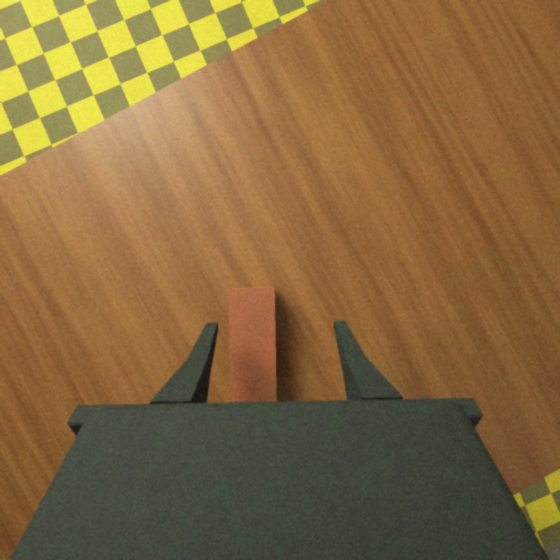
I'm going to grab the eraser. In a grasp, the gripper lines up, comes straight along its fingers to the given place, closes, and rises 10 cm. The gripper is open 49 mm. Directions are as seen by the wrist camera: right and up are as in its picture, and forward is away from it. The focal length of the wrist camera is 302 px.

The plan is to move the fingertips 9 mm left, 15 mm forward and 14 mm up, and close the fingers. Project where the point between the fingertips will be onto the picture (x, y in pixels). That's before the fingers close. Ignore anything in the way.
(256, 289)

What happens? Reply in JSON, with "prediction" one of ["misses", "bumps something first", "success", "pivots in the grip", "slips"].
{"prediction": "success"}

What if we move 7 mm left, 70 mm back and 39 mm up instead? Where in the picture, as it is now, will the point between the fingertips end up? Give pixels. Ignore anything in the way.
(236, 175)

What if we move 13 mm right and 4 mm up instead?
(307, 314)
